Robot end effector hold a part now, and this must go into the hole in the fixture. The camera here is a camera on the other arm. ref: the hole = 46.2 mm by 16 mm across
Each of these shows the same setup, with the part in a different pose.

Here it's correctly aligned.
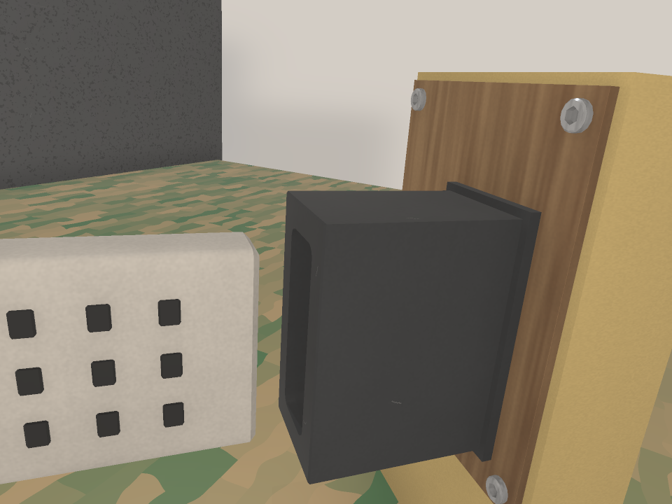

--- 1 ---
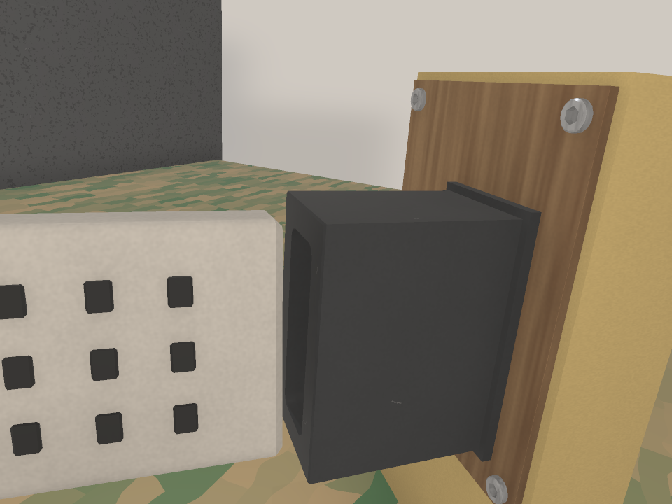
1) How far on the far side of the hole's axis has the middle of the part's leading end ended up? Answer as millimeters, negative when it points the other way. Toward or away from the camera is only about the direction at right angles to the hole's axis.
-16.2
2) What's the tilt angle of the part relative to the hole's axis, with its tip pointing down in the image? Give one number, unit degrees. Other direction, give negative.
1
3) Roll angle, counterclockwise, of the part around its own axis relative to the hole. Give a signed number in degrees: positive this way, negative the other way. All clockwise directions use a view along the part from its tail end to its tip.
6
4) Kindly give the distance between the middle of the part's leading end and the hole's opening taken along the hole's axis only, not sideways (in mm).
8.1 mm

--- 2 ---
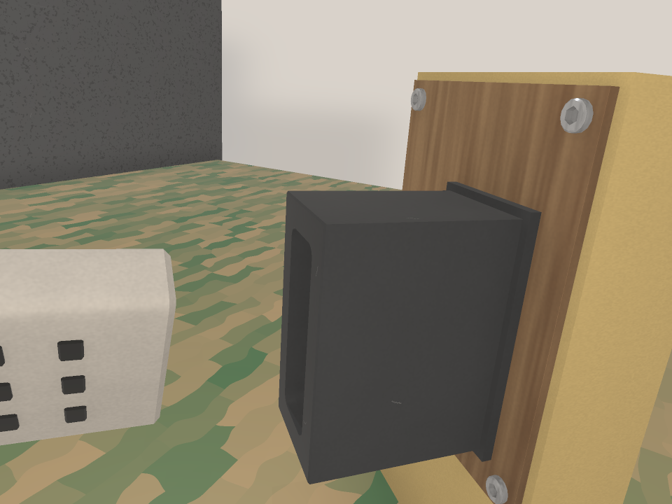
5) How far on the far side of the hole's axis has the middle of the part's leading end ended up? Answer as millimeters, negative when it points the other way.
3.8
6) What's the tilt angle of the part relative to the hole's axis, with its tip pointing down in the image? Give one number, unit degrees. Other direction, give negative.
1
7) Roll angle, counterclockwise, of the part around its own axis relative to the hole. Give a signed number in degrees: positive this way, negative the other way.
-27
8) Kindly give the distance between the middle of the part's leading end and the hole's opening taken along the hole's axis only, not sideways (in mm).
28.2 mm

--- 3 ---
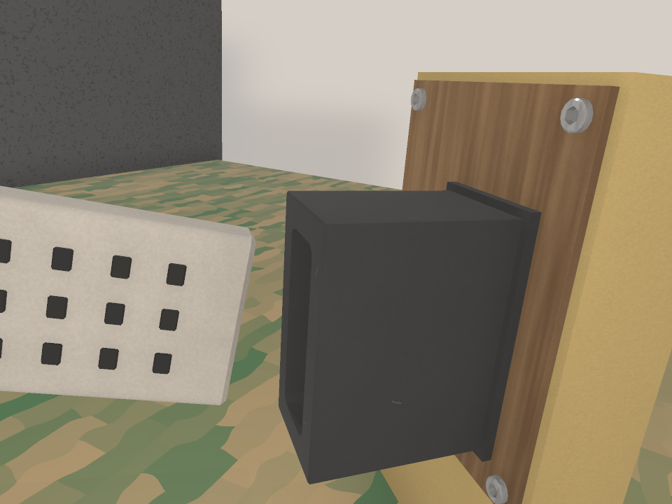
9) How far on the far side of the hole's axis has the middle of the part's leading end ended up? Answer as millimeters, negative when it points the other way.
21.5
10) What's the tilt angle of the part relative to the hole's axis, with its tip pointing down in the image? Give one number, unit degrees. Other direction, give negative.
12
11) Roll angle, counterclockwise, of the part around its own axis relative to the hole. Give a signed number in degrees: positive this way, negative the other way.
4
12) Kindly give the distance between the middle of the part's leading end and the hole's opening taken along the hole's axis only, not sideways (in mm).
9.5 mm

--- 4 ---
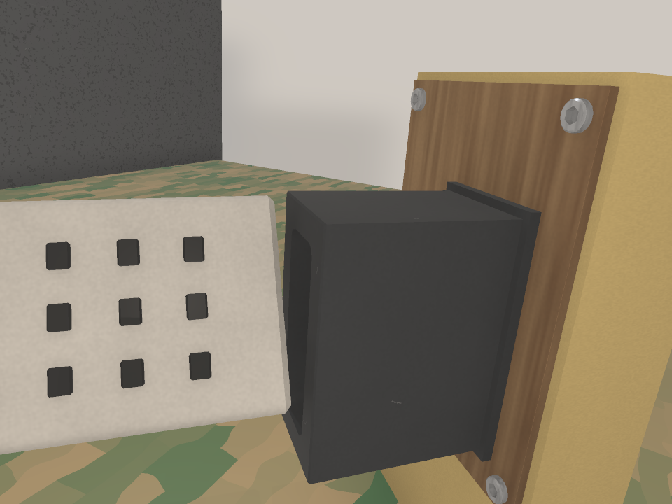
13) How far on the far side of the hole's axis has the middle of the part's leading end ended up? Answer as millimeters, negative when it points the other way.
-3.6
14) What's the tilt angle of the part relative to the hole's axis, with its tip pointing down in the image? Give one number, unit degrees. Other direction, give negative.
0
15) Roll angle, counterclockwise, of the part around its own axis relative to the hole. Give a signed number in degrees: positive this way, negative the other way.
29
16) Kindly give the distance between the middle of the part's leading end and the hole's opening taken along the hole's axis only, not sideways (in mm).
4.5 mm
